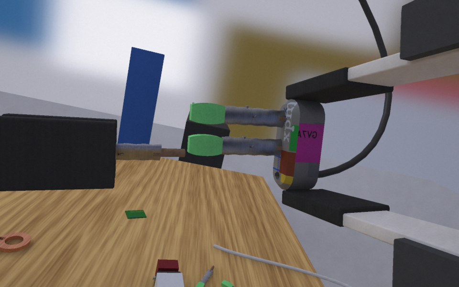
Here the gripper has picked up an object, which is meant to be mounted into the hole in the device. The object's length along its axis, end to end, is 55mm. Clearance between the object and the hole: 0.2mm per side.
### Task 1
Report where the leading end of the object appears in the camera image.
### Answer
[184, 152]

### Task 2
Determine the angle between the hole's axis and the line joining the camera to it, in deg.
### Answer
60

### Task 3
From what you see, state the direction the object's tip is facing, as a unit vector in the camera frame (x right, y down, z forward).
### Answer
[0.94, 0.03, 0.35]

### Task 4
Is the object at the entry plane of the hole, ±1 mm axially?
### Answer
No

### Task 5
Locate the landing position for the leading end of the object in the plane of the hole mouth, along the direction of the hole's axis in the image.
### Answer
[279, 155]

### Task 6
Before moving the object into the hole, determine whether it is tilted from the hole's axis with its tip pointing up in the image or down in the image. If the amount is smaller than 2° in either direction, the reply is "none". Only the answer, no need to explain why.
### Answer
none

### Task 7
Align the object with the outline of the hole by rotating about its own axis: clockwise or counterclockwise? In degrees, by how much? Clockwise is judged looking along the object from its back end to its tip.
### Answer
Can't tell exactly from this view: somewhere between 1° clockwise and 48° counterclockwise. A closer look or another angle would help.
